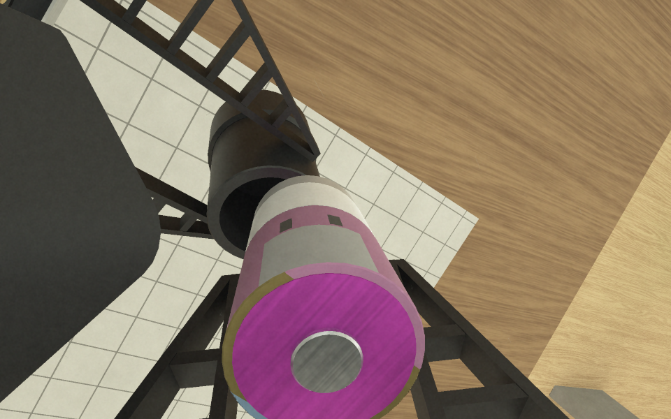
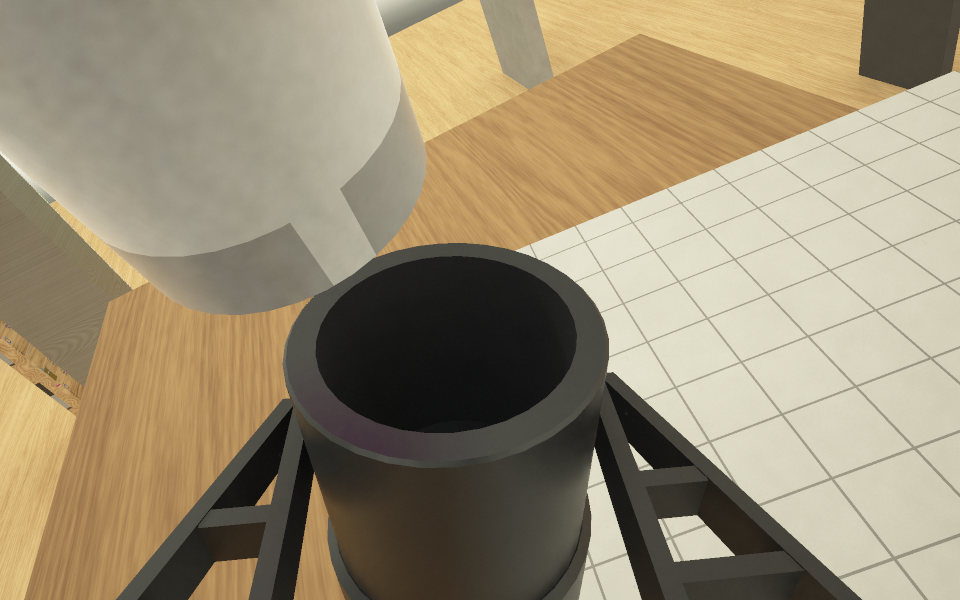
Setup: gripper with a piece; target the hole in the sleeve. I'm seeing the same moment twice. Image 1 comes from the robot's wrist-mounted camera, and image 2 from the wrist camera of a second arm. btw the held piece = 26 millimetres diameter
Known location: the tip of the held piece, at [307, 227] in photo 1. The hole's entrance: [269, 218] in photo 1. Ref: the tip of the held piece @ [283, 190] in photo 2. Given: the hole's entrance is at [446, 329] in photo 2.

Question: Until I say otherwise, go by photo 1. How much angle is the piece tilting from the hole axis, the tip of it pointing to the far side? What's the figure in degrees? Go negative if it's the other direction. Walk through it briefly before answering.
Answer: If it were straight, the piece would be seen about 39° from end-on
It's seen about 19° from end-on
Its tail end leans 39 - 19 = 20° to the near side, so its tip points to the far side
=> +20

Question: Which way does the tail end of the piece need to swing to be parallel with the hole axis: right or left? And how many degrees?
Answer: Right, 3 degrees

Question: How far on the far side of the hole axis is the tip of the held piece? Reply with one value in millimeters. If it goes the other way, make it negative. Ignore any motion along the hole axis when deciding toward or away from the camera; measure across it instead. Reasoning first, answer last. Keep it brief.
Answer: Photo 1: tip at [307, 227], hole at [269, 218]
Photo 2: tip at [283, 190], hole at [446, 329]
Let g be the gap along the axis, d the offset away from photo 1's camera, and s the offset to the right in photo 1
s ≈ 9.3 mm
In photo 1 it looks 3.1 mm out along the axis: 0.61 g + 0.79 d - 0.05 s = 3.1
In photo 2 it looks -13.3 mm across the axis (right is positive): 0.68 d - 0.73 s = -13.3
Solving: g = 18.2 mm, d = -9.6 mm
=> -9.6
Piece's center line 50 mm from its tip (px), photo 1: [326, 357]
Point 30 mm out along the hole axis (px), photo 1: [278, 297]
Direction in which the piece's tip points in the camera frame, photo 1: [-0.11, -0.29, 0.95]
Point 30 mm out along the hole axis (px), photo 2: [425, 37]
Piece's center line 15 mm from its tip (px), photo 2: [179, 33]
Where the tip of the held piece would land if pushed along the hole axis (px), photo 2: [322, 342]
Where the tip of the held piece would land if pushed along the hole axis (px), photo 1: [298, 186]
